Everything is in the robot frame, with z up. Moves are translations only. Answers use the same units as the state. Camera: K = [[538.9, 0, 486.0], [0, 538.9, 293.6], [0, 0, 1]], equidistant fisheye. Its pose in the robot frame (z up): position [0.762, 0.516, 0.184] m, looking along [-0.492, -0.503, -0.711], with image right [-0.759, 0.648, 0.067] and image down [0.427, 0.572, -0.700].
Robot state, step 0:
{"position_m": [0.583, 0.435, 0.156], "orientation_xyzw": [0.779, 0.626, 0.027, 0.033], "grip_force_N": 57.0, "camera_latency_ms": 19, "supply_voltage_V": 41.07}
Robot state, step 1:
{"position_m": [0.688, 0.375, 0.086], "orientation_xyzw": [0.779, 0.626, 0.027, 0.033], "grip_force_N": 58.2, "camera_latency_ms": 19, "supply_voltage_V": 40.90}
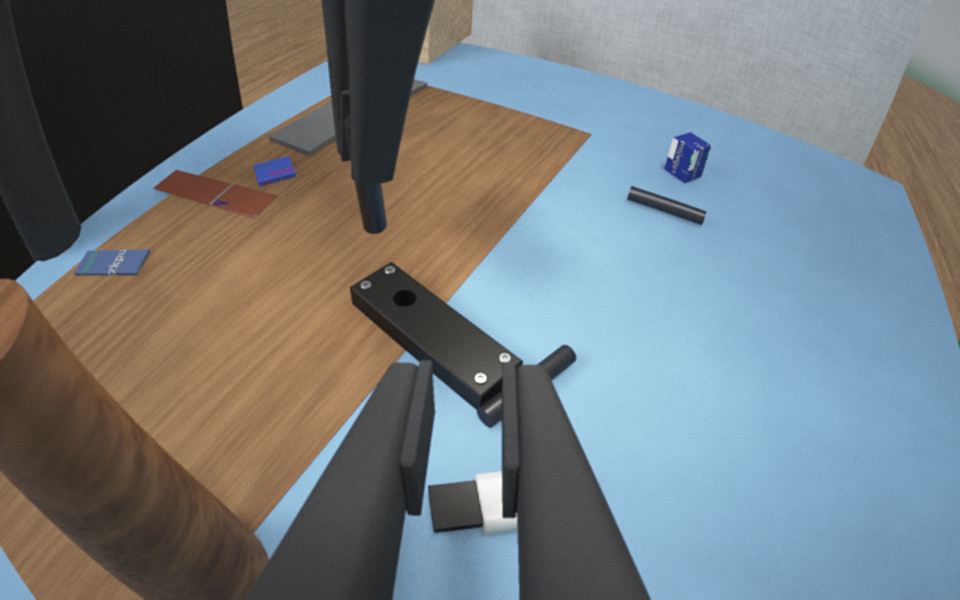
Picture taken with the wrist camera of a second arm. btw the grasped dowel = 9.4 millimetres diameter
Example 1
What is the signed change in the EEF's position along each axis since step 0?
[0.105, -0.060, -0.070]
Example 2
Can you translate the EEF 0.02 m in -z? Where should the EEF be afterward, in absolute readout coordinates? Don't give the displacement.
[0.688, 0.375, 0.066]
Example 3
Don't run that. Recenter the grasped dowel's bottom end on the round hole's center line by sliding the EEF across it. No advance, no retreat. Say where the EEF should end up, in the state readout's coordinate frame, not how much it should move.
[0.678, 0.378, 0.086]
